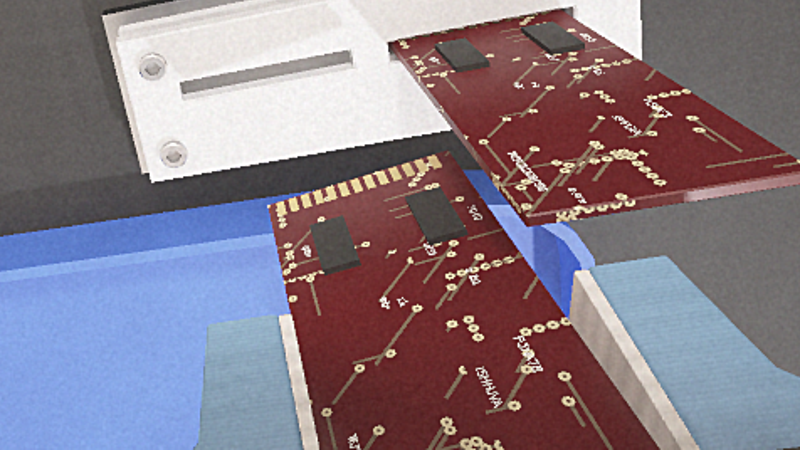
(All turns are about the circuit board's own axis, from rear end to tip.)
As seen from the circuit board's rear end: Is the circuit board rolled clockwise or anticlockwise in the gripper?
anticlockwise
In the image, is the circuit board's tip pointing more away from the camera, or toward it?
away
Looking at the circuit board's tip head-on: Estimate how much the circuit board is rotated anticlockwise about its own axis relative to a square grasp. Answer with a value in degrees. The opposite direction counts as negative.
-9
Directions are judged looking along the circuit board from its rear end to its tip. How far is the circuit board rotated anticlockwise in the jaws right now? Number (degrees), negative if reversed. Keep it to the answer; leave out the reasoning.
+9
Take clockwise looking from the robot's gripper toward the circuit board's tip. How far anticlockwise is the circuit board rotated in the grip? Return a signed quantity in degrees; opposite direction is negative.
+9
